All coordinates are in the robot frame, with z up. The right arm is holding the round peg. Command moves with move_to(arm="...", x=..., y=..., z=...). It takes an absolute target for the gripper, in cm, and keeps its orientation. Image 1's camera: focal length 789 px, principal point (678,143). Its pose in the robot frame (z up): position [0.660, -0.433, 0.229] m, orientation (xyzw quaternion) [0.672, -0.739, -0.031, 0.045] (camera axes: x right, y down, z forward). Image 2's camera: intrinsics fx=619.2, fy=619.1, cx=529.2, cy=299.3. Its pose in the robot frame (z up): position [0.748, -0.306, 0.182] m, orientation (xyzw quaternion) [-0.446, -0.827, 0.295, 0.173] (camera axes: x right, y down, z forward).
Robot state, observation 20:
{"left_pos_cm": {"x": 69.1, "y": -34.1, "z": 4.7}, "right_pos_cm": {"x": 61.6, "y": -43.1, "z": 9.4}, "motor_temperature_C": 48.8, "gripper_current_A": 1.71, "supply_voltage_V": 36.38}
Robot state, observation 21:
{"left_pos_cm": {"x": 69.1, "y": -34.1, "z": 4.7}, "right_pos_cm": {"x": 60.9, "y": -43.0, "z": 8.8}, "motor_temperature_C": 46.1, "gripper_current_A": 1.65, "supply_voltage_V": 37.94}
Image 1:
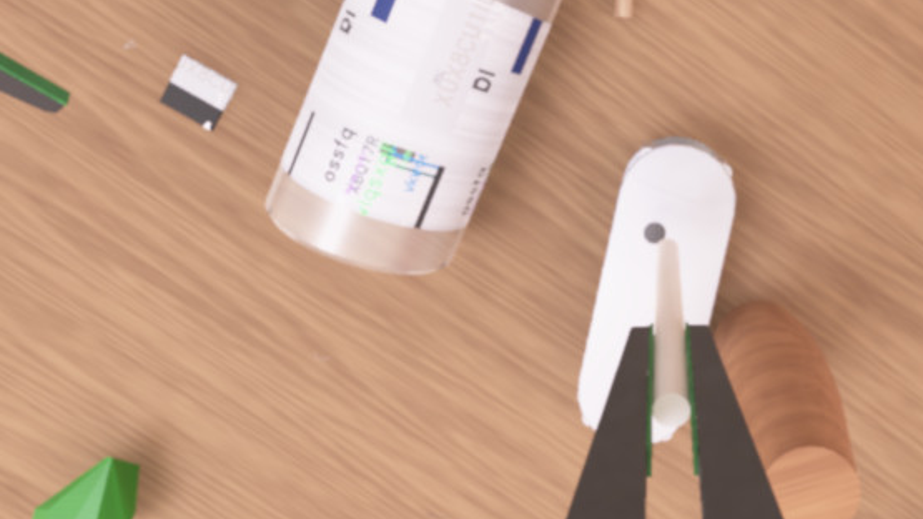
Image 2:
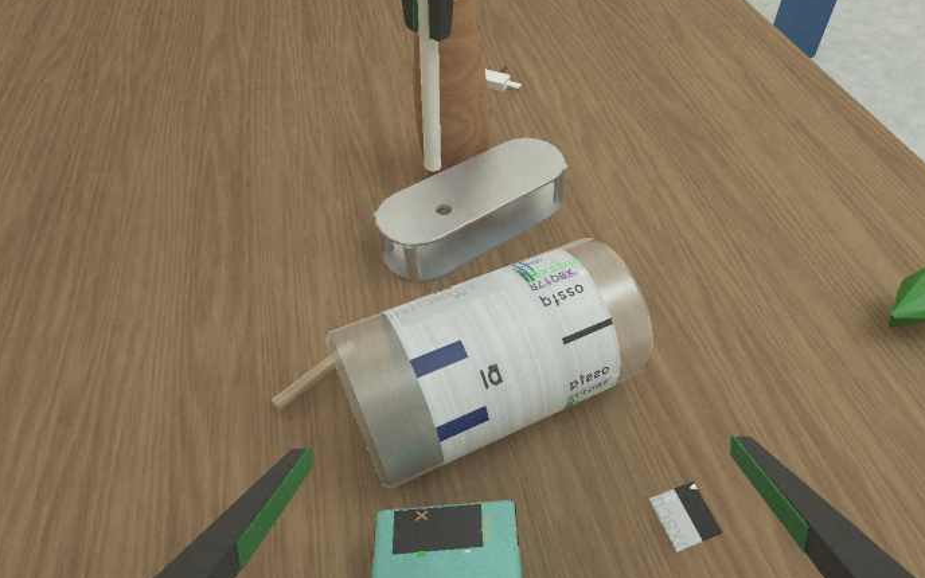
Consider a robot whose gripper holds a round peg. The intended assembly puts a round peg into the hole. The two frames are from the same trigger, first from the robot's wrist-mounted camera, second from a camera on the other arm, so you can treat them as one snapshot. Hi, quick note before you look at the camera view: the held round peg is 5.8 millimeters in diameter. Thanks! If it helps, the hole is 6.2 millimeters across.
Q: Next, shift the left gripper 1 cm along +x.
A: move_to(arm="left", x=70.1, y=-34.1, z=4.7)
